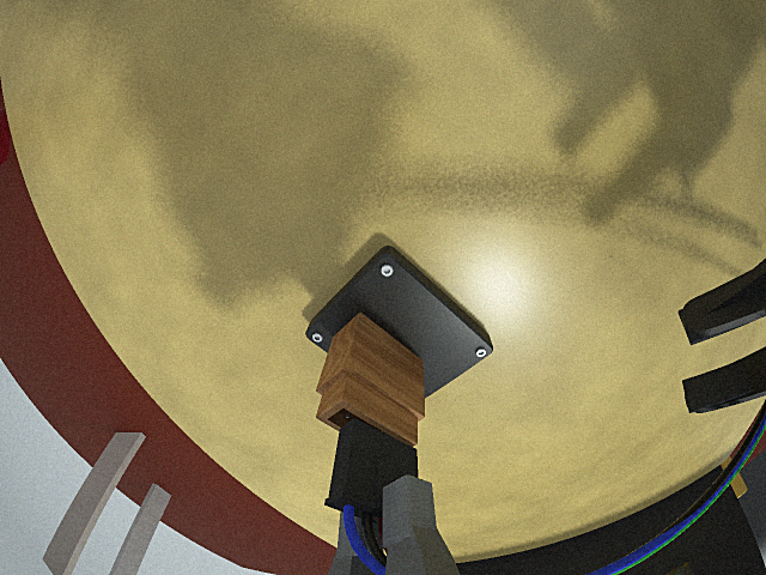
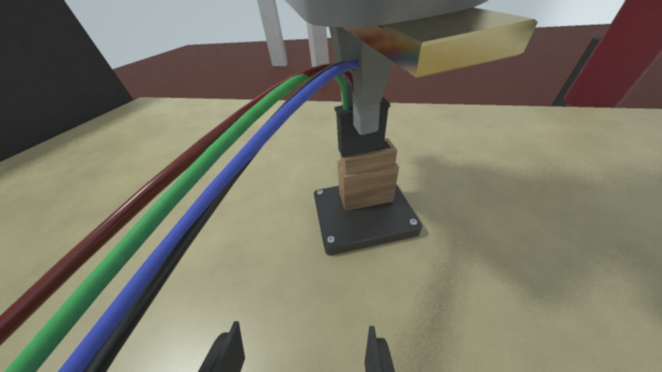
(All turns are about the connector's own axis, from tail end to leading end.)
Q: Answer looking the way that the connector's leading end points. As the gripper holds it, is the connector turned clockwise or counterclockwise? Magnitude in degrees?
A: 0 degrees
